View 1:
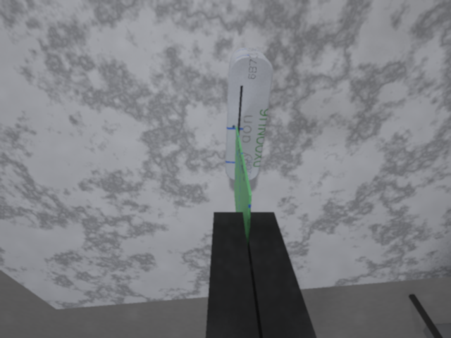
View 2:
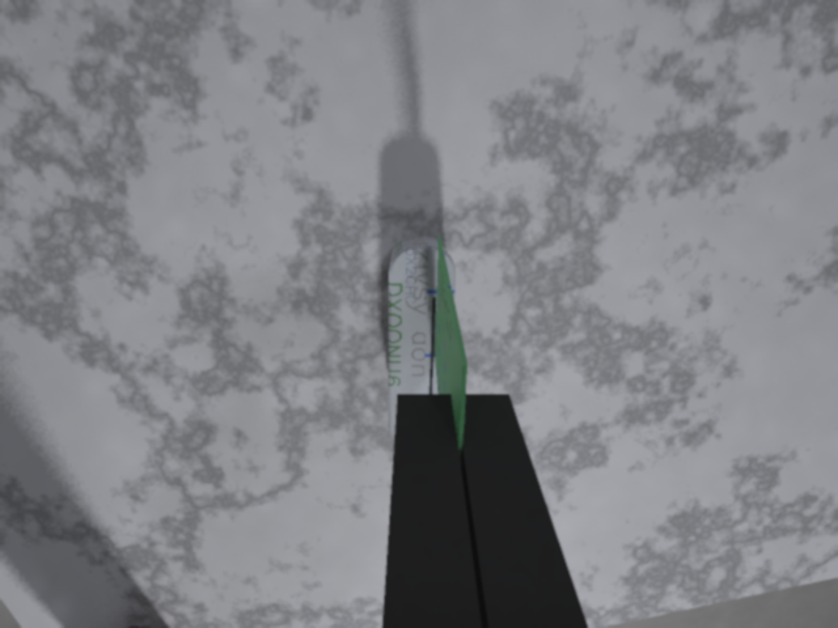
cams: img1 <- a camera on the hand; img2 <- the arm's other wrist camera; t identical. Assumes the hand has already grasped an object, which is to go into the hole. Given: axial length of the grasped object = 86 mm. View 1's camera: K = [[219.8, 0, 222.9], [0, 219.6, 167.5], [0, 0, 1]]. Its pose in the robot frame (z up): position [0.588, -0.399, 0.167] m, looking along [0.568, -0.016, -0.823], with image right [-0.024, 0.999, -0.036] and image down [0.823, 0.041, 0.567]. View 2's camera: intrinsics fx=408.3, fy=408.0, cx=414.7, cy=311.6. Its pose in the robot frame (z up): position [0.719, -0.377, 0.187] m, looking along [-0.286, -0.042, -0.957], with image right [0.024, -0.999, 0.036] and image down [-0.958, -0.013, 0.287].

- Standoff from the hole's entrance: 5.2 mm
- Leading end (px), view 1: (235, 162)
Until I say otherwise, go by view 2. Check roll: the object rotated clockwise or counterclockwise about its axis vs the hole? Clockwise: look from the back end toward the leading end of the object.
Counterclockwise
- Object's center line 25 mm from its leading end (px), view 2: (441, 333)
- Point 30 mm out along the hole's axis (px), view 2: (438, 392)
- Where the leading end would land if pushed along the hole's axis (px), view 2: (436, 299)
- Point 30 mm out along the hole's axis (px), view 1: (240, 148)
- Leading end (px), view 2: (437, 303)
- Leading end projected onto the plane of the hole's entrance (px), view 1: (235, 158)
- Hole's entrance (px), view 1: (238, 126)
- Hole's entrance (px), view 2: (432, 358)
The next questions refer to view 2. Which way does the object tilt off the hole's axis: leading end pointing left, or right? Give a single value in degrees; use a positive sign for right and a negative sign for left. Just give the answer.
4
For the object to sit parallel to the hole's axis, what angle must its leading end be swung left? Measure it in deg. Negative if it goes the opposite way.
4
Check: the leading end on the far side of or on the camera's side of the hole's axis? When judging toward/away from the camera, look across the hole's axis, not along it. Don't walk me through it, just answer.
Camera's side
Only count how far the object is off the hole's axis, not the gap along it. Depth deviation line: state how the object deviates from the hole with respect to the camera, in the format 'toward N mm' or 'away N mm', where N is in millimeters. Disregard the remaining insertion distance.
toward 25.0 mm
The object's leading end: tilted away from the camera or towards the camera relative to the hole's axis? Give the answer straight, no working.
Towards
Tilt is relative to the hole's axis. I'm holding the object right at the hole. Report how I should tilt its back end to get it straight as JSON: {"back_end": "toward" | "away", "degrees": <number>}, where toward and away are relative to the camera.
{"back_end": "toward", "degrees": 8}
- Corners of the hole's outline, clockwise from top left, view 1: (240, 86), (242, 86), (237, 159), (235, 159)
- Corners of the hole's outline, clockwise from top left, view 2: (432, 298), (436, 298), (431, 414), (428, 413)
